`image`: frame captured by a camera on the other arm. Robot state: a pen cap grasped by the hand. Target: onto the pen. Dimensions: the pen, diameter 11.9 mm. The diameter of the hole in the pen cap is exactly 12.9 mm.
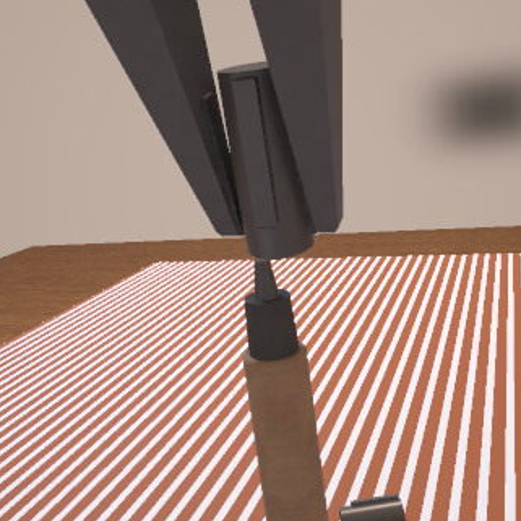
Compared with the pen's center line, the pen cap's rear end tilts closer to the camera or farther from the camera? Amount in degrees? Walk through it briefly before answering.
If it were straight, the pen cap would be seen about 76° from end-on
It's seen about 68° from end-on
Its rear end leans 76 - 68 = 8° closer to the camera, so its lower end points farther from the camera
=> Closer, 8°
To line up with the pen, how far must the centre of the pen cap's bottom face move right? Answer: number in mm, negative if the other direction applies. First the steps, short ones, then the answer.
Lower end at (281, 245), pen at (261, 259)
Gap along the axis ≈ 3.2 mm
Pushed straight on, it lands at (283, 259)
Its miss has a component of 21.0 px right
Scale that way ≈ 4.41 px/mm
Offset = 21.0 / 4.41 = 4.8 mm
=> -4.8
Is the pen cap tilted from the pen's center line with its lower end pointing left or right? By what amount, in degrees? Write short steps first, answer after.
Lower end at (281, 245)
30 mm back along its center line: (261, 114)
If it were straight, that would be at (263, 112)
The difference has a component of 3.0 px left
At about 4.68 px/mm, that's 3.0 / 4.68 = 0.6 mm
Its rear end leans asin(0.6 / 30) = 1° that way, so its lower end points right
=> Right, 1°
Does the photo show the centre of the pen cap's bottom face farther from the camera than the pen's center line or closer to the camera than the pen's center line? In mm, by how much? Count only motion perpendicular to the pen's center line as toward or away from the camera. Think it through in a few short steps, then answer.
Lower end at (281, 245), pen at (261, 259)
Gap along the axis ≈ 3.2 mm
Pushed straight on, it lands at (283, 259)
Its miss has a component of 2.4 px closer to the camera
Scale that way ≈ 1.13 px/mm
Offset = 2.4 / 1.13 = 2.1 mm
=> Closer, 2.1 mm
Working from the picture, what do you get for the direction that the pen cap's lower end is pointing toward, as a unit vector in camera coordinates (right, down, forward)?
[0.14, 0.95, 0.29]
